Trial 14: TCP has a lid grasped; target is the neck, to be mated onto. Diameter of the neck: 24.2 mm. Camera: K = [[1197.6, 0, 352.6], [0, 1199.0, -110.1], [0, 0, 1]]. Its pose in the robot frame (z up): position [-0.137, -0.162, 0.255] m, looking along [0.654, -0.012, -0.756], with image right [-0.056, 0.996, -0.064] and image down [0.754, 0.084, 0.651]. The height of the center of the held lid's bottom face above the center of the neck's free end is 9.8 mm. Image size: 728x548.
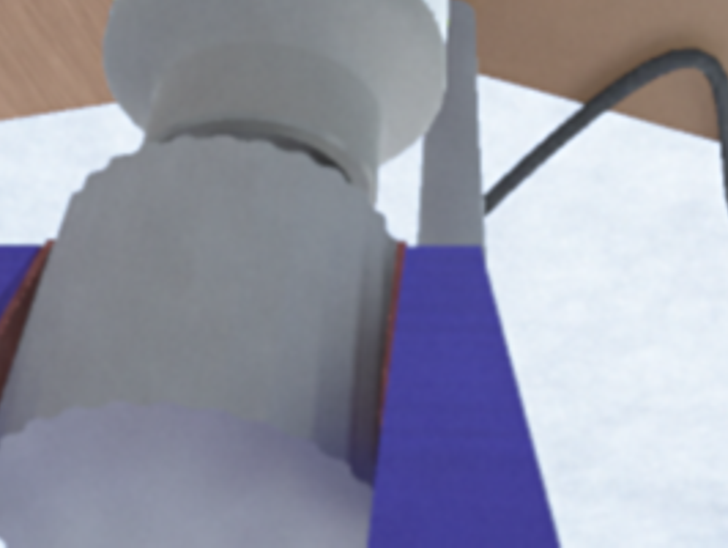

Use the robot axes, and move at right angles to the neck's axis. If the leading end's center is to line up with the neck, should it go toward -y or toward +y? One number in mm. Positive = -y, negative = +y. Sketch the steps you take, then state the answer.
Move to the right ≈ 1.5 mm, along [0.09, 1.00, 0.00]
Move away from the viewer ≈ 4.2 mm, along [1.00, -0.09, 0.00]
y: 1.5 × 1.0 + 4.2 × -0.09 = 1.1 mm
Final answer: -1.1
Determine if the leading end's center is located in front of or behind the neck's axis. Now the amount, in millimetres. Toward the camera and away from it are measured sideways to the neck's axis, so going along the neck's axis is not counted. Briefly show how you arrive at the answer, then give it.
Leading end at (230, 255), neck at (255, 193)
Gap along the axis ≈ 9.8 mm
Pushed straight on, it lands at (244, 166)
Its miss has a component of 25.2 px toward the viewer
Scale that way ≈ 6.07 px/mm
Offset = 25.2 / 6.07 = 4.2 mm
Final answer: 4.2 mm in front
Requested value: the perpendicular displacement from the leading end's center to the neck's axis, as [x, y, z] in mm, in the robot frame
[4.3, 1.1, 0.0]
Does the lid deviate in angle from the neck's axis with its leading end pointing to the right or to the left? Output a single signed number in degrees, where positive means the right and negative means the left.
1
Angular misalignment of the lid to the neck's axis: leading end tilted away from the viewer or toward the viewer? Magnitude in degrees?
6° away
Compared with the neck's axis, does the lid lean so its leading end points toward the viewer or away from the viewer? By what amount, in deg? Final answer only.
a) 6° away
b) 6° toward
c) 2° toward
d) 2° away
a
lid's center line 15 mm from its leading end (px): (202, 408)
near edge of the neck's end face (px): (267, 120)
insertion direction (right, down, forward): [0.06, -0.65, 0.76]
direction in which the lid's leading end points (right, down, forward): [0.06, -0.56, 0.82]
